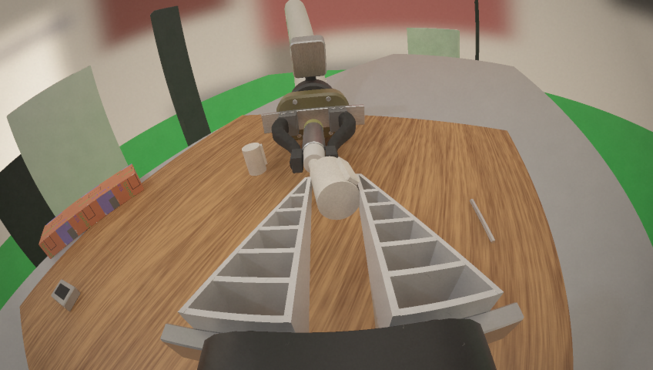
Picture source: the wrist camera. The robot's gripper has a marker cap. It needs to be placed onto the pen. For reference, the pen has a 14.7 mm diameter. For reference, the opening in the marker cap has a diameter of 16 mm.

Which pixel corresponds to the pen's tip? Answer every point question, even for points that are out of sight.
[314, 172]
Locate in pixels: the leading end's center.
[327, 172]
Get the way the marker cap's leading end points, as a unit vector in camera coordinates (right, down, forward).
[-0.17, -0.47, 0.86]
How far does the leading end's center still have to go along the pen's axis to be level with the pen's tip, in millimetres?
15 mm
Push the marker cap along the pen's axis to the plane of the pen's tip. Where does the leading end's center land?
[326, 160]
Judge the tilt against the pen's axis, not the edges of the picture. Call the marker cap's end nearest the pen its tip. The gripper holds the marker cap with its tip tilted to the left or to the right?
The tip is tilted to the left.
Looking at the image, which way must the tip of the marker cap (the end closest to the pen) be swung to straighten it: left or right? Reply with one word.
right
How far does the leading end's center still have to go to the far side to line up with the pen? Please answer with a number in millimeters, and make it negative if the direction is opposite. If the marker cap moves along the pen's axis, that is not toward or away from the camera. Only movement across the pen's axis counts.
+7
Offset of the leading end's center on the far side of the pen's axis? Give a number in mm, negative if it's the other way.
-7
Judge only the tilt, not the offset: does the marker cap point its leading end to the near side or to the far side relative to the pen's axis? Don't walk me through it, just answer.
Far side
